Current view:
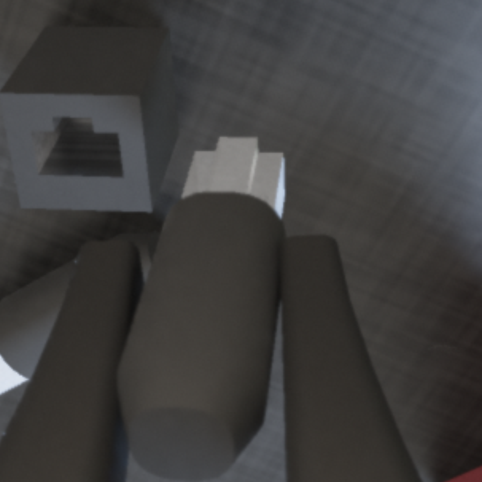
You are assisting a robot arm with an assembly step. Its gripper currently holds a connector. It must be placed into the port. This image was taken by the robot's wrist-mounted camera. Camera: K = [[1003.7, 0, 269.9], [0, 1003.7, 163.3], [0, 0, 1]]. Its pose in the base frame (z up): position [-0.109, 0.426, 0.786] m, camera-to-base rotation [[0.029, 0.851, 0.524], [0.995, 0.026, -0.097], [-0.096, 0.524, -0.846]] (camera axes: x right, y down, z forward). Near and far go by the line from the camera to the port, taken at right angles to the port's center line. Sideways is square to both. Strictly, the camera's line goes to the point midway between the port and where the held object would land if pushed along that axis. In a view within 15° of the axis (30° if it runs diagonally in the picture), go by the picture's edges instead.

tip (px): (240, 172)
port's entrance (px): (77, 154)
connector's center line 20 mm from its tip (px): (220, 263)
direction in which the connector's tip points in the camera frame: [0.09, -0.52, 0.85]
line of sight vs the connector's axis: 33 deg
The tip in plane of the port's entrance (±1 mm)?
yes
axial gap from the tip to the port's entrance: 0 mm
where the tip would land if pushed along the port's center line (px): (240, 171)
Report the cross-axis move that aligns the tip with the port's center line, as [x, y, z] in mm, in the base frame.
[-2.0, -22.0, 0.0]
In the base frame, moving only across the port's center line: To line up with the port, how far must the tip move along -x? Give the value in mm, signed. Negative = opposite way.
2
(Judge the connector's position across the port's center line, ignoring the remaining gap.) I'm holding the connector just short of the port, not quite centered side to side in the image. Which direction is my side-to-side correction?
Leftward.
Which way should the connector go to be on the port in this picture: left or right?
left
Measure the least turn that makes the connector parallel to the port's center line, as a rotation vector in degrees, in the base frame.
[0, 0, 0]
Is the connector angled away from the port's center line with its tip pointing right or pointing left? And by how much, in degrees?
0 deg
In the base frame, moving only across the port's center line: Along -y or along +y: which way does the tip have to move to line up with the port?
-y
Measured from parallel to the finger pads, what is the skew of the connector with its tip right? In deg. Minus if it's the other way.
6
